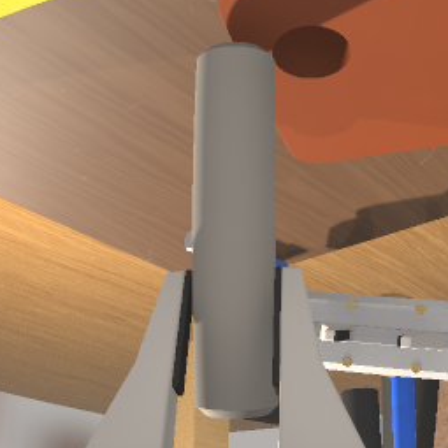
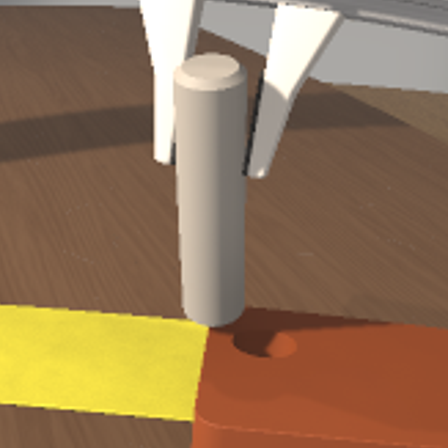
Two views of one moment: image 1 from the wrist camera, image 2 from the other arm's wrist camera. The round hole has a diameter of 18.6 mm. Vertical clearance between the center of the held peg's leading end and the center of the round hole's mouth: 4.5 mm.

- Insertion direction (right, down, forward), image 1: [-0.03, -0.89, 0.45]
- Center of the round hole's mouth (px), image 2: (264, 343)

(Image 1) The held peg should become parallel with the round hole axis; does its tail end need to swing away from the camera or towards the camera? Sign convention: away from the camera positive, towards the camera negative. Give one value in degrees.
-19

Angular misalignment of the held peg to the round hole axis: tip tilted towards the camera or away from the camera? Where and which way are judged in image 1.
Towards

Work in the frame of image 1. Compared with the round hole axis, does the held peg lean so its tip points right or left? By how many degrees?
Left, 1°

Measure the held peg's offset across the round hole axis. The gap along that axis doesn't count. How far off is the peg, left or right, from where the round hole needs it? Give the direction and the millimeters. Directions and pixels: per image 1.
17.5 mm left

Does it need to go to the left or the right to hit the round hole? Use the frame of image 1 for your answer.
right
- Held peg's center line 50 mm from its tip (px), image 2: (211, 166)
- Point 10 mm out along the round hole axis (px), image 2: (268, 311)
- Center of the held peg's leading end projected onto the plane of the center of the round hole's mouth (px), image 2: (212, 324)
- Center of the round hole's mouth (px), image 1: (311, 53)

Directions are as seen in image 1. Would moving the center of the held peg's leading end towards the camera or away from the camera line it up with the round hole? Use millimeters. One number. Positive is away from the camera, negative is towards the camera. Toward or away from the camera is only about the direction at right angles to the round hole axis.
+3.9

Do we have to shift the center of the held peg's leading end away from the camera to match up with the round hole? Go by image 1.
Yes
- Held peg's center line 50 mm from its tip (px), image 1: (234, 277)
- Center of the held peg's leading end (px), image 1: (235, 54)
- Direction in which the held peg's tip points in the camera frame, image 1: [-0.02, -0.99, 0.13]
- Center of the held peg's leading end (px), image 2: (214, 310)
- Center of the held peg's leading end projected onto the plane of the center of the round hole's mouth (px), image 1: (237, 40)
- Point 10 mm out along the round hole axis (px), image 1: (312, 85)

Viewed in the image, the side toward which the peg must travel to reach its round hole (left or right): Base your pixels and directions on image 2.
Right

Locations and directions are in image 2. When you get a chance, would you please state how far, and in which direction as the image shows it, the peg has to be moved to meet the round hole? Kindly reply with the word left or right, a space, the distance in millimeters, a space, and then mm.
right 15.4 mm
